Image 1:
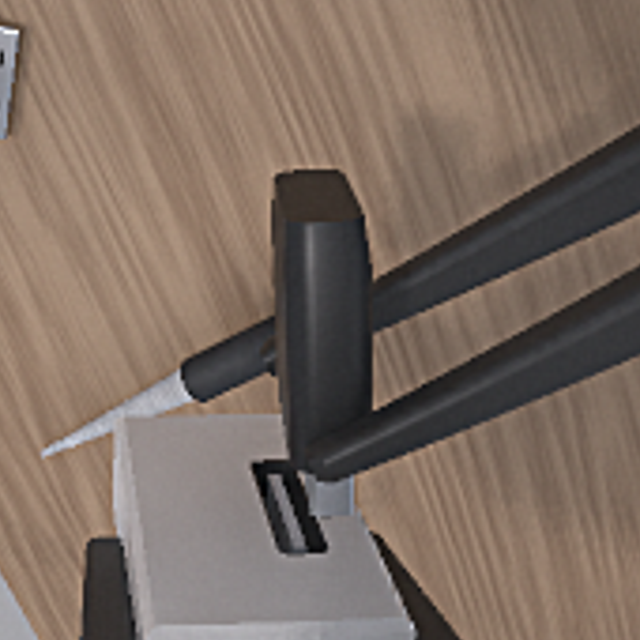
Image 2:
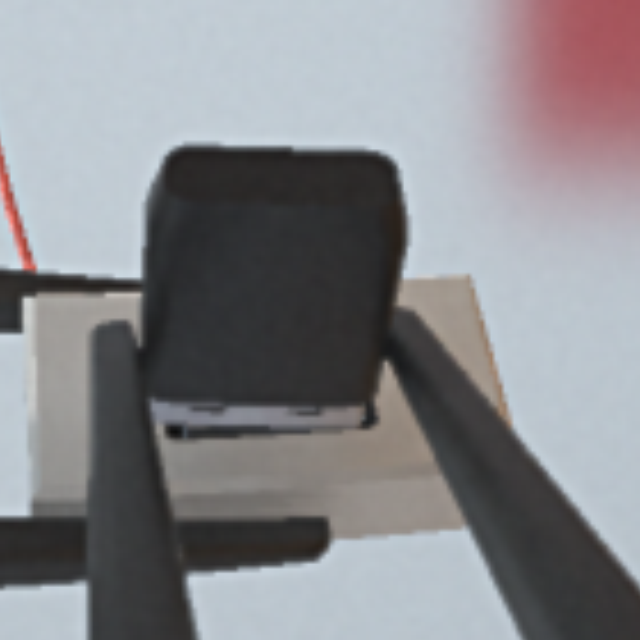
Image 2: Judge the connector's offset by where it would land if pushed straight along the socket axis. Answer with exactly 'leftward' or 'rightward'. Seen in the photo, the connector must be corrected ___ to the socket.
rightward
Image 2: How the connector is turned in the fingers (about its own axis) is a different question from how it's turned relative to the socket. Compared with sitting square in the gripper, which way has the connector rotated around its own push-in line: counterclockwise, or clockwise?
It has rotated clockwise, by 6 degrees.
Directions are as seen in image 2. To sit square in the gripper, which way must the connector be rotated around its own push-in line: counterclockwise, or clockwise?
It must be rotated counterclockwise, by 6 degrees.
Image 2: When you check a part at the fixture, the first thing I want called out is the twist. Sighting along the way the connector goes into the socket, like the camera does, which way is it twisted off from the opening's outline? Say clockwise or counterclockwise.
clockwise
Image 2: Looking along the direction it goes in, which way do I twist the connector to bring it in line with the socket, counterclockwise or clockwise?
Twist it 6° counterclockwise.
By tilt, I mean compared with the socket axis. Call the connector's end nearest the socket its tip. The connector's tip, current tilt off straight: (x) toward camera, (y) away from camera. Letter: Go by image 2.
x
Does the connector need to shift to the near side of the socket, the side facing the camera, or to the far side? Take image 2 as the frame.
far
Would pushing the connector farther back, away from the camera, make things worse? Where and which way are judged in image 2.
No
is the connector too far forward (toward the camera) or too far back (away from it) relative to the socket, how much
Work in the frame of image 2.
too far forward, 4.7 mm
